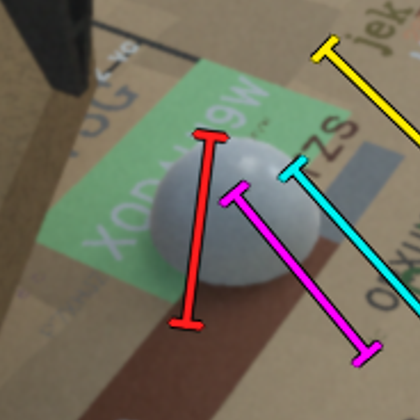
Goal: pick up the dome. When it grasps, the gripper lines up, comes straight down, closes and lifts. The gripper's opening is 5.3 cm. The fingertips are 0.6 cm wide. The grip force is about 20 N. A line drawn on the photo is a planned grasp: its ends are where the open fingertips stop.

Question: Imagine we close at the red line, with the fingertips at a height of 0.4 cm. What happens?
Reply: It's held firmly, and lifts cleanly.
